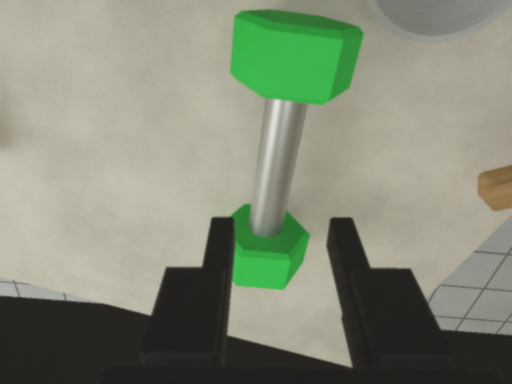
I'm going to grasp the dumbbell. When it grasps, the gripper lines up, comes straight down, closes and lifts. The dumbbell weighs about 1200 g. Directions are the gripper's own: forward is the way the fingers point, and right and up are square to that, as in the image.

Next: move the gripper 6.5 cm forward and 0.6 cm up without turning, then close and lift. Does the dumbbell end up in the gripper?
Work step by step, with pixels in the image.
Open fingertips: (241, 154) and (311, 154)
Their height above the table: 3.4 cm
Way in: clear.
The fingers overlap it by 0.7 cm from their tips.
They meet a corner or a slope.
That's too steep for friction to hold.
Answer: No

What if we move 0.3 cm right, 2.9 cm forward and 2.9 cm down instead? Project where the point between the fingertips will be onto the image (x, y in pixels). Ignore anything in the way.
(282, 237)

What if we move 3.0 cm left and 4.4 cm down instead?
(220, 295)
